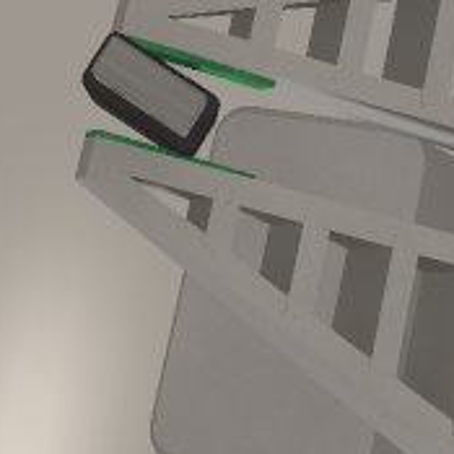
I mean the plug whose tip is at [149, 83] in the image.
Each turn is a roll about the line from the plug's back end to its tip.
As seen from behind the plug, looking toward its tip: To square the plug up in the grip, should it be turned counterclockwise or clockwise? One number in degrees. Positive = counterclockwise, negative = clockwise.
-20
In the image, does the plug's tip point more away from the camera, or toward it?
Toward
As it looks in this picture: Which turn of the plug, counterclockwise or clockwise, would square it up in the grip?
Counterclockwise
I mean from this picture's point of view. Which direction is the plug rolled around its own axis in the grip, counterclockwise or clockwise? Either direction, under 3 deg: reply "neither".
Clockwise
